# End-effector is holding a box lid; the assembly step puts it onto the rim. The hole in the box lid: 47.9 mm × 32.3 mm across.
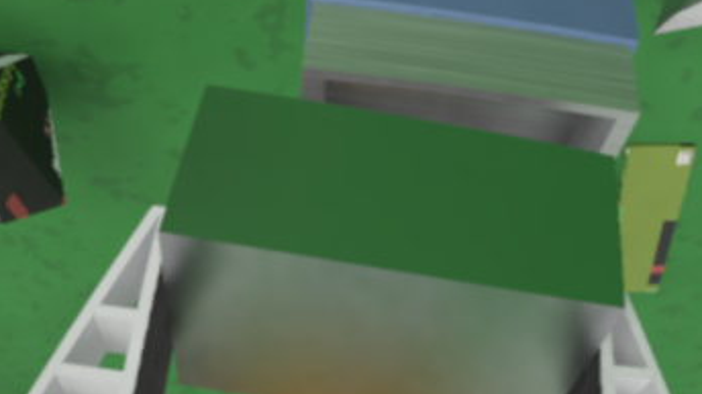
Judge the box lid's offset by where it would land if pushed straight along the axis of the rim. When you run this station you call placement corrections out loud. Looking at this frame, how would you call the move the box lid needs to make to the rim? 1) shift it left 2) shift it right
2

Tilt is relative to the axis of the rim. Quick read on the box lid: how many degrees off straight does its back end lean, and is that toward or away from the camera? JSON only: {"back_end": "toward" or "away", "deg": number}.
{"back_end": "toward", "deg": 6}

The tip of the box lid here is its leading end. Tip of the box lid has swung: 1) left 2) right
2

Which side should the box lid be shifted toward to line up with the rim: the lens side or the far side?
the far side

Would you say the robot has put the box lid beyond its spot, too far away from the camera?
No

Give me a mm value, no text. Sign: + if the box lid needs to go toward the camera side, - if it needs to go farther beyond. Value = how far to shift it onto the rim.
-2.2
